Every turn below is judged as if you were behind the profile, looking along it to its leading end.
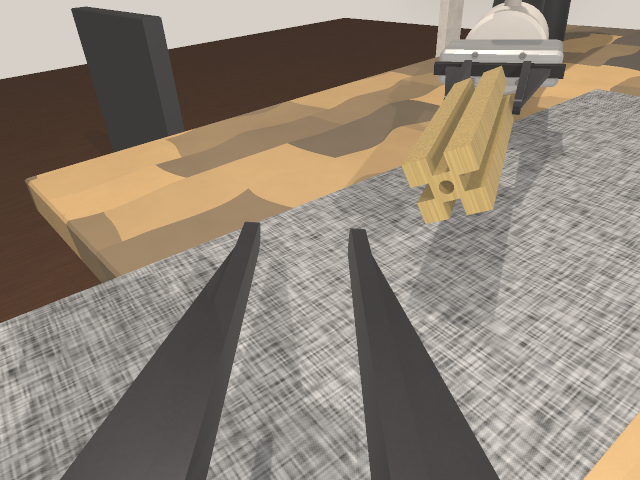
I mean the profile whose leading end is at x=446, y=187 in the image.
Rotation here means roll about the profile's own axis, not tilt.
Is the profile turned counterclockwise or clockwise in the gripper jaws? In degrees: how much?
24° clockwise
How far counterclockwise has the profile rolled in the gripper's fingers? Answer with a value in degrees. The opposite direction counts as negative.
-24
